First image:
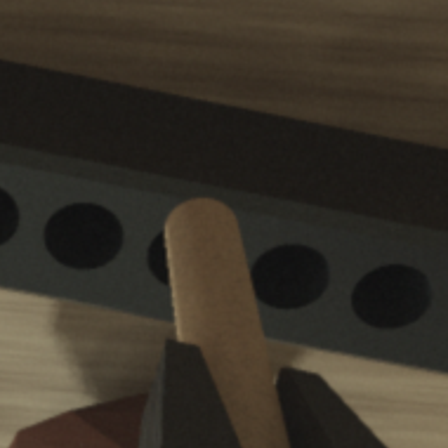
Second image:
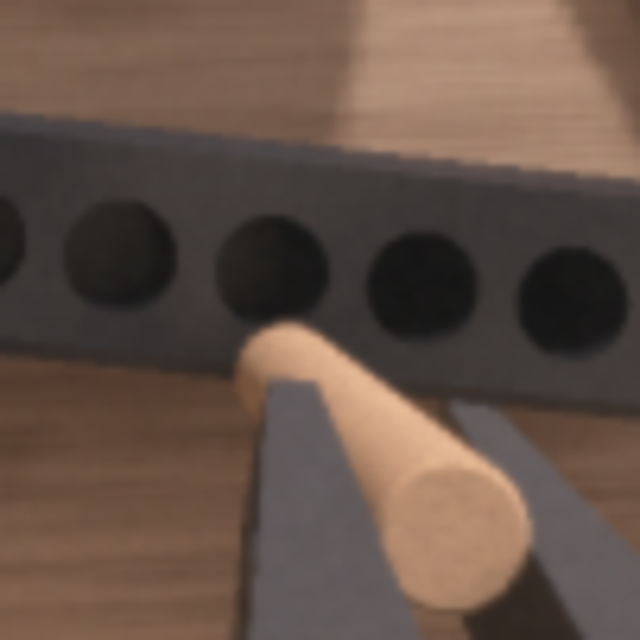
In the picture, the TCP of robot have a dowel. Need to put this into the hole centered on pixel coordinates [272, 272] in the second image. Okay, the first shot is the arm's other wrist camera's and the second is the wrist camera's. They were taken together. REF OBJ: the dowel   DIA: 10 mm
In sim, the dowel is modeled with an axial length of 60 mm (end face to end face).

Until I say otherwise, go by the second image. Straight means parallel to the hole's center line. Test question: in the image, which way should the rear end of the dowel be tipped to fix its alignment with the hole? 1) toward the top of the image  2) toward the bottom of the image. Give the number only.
1

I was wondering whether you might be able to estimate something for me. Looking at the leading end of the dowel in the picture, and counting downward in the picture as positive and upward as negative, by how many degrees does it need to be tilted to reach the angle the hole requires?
+2°
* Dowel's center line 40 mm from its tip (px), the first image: x=234, y=415
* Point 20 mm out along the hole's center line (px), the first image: x=197, y=341

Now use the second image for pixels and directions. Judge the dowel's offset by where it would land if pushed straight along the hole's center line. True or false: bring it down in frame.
False
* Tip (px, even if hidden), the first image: x=201, y=228
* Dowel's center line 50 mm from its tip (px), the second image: x=412, y=499
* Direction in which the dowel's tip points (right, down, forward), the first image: [0.06, -0.44, 0.90]
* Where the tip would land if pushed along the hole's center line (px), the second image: x=273, y=367
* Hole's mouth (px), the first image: x=187, y=256
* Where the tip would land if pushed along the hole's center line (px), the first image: x=196, y=201
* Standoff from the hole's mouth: 7.2 mm
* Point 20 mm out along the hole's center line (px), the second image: x=309, y=287
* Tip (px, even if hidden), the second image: x=285, y=376

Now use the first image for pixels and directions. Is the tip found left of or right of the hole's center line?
Right

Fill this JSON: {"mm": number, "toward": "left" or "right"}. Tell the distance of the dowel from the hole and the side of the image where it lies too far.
{"mm": 2.5, "toward": "right"}
